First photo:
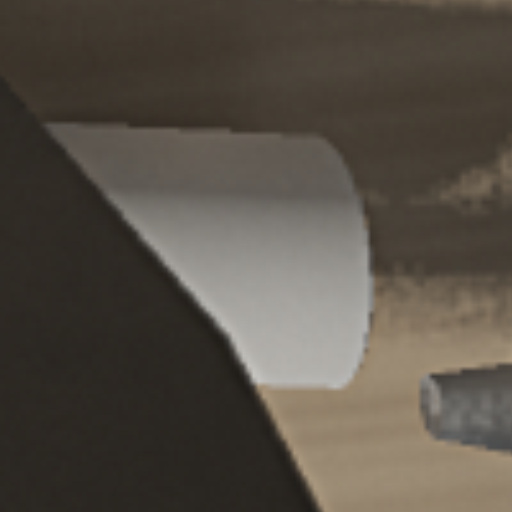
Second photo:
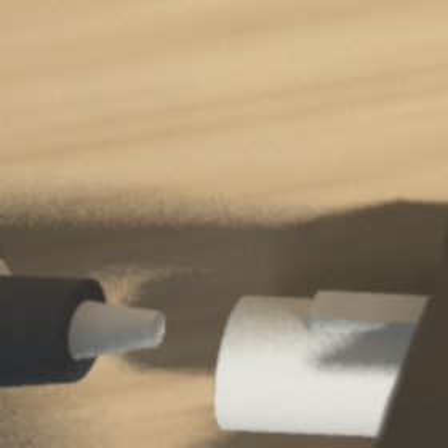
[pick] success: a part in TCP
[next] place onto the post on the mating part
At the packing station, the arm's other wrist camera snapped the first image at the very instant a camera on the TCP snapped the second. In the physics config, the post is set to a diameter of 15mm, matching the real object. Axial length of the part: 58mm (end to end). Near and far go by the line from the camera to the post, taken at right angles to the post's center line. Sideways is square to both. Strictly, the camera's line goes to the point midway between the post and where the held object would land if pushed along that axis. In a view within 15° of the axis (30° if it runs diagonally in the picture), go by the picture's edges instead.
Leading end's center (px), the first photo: [325, 258]
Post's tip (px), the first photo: [430, 406]
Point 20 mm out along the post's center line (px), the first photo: [175, 399]
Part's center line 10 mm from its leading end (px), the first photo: [201, 252]
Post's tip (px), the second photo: [158, 328]
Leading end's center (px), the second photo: [235, 360]
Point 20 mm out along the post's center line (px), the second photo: [305, 327]
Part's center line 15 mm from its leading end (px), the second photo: [336, 365]
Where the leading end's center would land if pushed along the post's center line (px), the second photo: [179, 361]
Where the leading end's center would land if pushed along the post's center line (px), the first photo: [426, 261]
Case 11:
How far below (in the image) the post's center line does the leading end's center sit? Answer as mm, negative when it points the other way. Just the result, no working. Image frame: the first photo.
-10
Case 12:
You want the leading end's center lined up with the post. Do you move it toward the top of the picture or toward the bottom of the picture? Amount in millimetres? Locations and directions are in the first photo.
Down, 10 mm
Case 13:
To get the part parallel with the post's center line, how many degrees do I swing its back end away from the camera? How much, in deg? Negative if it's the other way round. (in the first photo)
3
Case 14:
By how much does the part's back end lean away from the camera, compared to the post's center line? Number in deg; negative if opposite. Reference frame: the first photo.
-3
